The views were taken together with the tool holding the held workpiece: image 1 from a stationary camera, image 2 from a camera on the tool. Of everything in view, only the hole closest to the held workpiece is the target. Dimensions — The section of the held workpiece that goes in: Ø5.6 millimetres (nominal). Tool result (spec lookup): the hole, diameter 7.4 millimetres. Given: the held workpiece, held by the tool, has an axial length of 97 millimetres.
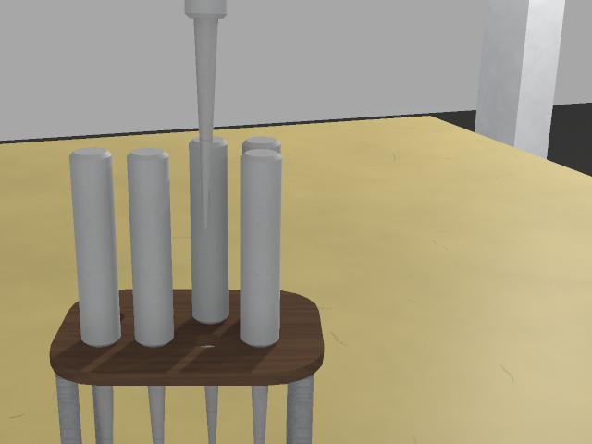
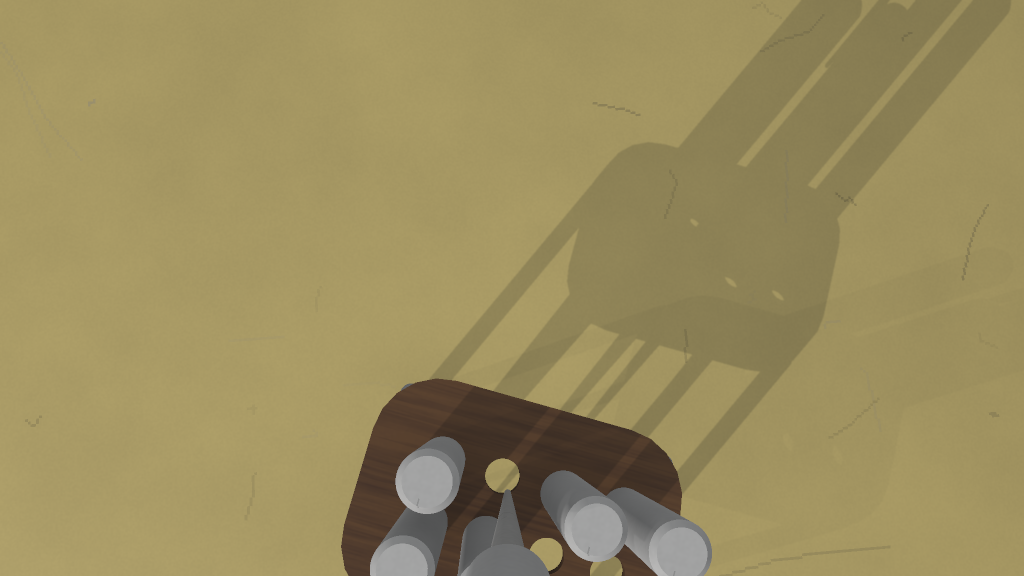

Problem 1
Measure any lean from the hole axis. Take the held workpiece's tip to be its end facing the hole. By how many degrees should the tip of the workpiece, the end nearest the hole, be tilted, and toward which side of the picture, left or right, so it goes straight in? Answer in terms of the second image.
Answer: 2.0° to the left
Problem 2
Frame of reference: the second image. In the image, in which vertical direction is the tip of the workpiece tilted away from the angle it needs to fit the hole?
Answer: Up
